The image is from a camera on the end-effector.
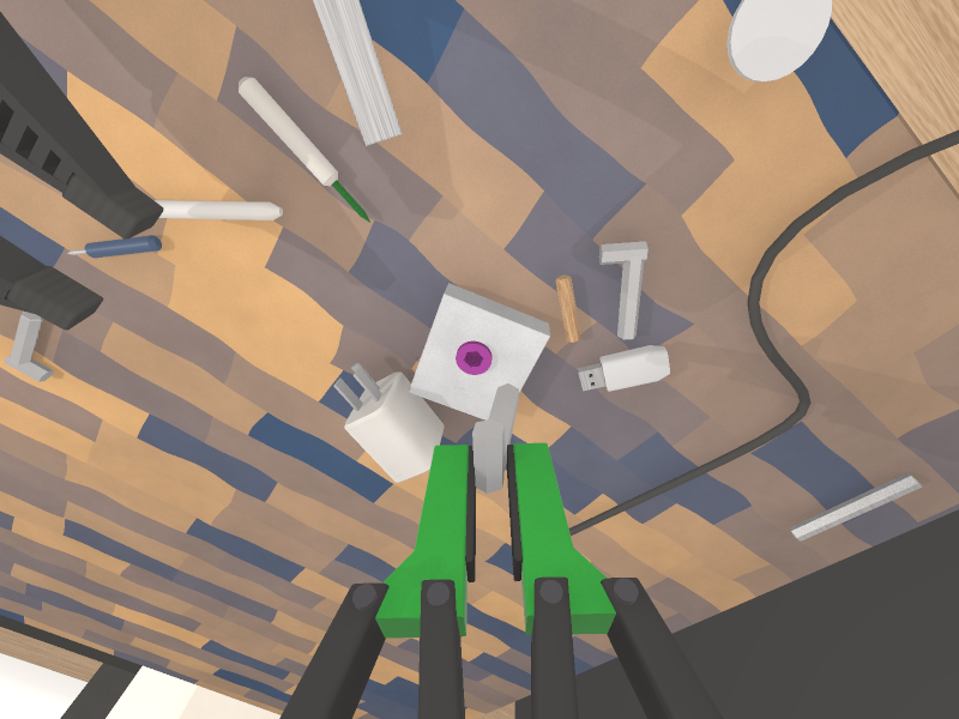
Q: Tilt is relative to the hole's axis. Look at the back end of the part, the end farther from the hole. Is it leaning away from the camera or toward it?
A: Toward it
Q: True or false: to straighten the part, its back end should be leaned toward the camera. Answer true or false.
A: false
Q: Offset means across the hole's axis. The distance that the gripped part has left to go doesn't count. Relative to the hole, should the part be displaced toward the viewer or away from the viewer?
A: Away from the viewer
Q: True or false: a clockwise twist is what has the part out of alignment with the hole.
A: False
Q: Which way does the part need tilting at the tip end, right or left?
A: Left
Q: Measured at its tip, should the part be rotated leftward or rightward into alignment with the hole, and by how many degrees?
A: Leftward, 6°
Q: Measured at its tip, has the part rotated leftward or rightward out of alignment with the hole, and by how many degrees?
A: Rightward, 6°
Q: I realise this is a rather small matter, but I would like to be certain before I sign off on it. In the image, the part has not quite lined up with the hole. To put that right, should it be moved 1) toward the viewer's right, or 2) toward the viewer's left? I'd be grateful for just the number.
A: 2
